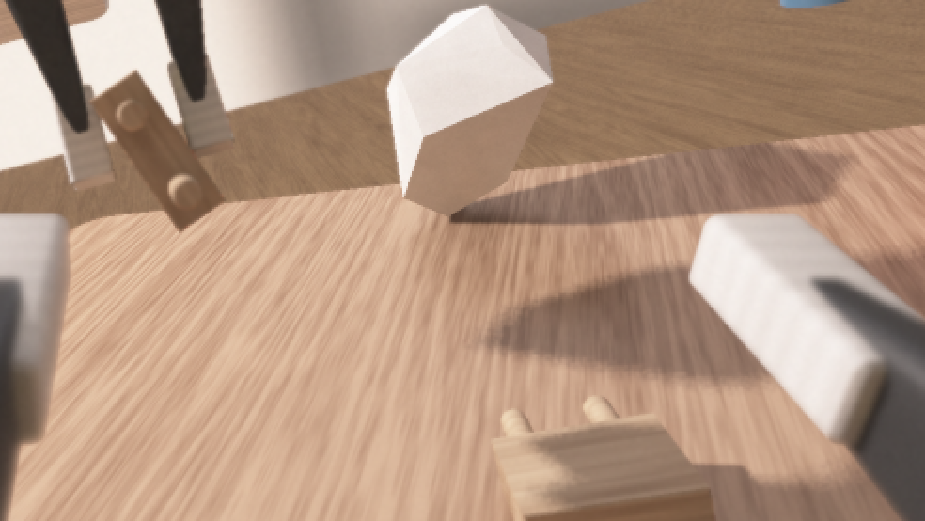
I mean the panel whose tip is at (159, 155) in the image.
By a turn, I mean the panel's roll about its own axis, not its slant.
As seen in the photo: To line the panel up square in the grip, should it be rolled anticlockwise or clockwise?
clockwise

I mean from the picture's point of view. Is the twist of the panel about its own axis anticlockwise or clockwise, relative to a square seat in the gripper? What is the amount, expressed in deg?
anticlockwise, 19°
